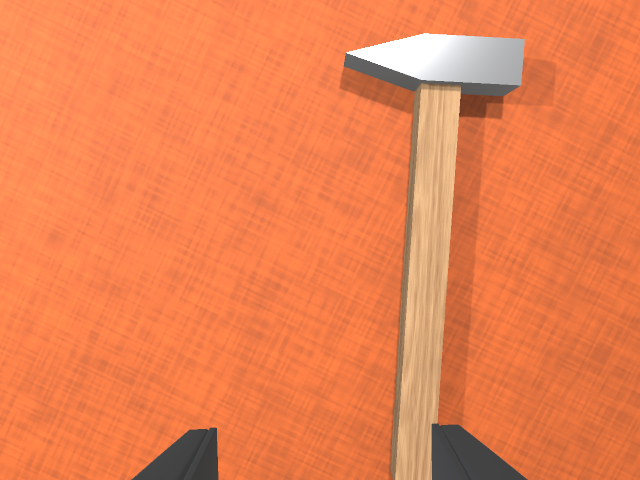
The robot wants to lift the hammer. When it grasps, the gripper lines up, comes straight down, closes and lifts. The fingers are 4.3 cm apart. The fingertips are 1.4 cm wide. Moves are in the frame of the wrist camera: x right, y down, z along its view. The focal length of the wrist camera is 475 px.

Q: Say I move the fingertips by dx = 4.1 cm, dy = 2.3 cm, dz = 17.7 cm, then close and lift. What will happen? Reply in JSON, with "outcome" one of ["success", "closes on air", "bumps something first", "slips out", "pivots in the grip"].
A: {"outcome": "bumps something first"}

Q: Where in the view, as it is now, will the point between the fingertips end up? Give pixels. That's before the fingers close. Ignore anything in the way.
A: (393, 357)

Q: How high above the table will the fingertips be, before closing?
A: 0.5 cm

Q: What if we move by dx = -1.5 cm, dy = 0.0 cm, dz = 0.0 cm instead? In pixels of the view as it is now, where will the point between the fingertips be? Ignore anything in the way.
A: (249, 458)
